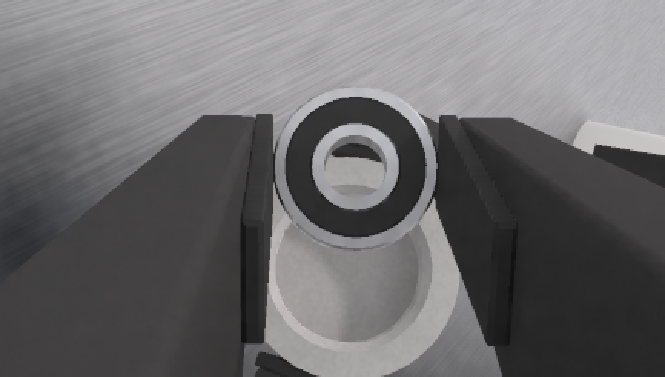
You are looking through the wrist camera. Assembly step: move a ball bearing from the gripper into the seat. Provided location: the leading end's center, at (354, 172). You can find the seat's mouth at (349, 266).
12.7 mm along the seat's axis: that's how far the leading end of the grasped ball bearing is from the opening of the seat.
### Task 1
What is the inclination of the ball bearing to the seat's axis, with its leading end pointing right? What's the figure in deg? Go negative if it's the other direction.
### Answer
2.3
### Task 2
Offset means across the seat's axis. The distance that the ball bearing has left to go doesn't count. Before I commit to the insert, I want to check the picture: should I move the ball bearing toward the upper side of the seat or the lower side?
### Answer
Move it toward the lower side in the picture.
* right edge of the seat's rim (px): (423, 266)
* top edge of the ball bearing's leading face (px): (353, 95)
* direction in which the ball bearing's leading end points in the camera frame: [0.05, 0.18, 0.98]
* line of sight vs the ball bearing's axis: 7.1 deg
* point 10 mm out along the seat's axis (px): (353, 264)
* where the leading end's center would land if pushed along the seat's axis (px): (349, 184)
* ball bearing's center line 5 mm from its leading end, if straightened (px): (356, 167)
